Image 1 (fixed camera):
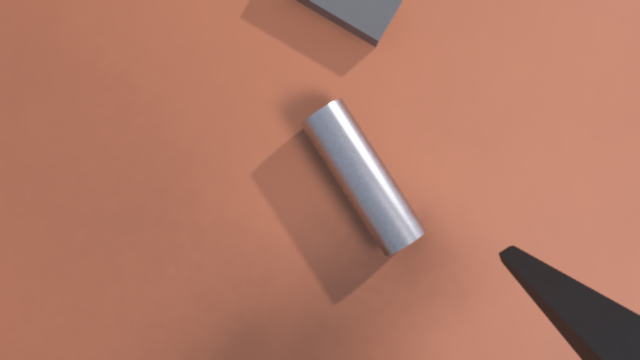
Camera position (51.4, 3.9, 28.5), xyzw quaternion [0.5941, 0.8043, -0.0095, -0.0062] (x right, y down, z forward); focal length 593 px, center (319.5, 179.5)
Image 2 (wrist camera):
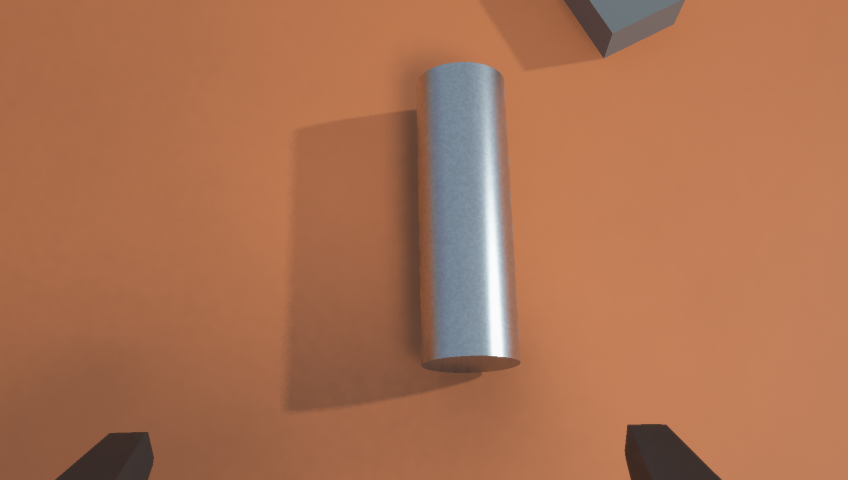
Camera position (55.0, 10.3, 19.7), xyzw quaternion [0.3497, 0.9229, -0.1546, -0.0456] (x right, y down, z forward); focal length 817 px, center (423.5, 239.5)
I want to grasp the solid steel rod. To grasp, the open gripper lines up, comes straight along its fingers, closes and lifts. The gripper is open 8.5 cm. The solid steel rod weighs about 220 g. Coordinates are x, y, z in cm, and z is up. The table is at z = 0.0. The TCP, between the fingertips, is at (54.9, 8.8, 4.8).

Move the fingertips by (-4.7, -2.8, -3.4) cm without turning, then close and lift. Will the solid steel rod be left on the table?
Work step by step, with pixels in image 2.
Open fingertips: (291, 229) and (649, 222)
Their height above the table: 1.4 cm
Way in: clear.
The fingers overlap it by 1.6 cm from their tips.
Width at the pads: 2.1 cm
Once gripped, the pads press on it about 5° from head-on.
Weight: about 220 g
Center of mass: (465, 216)
The pads can hold that.
Answer: No.
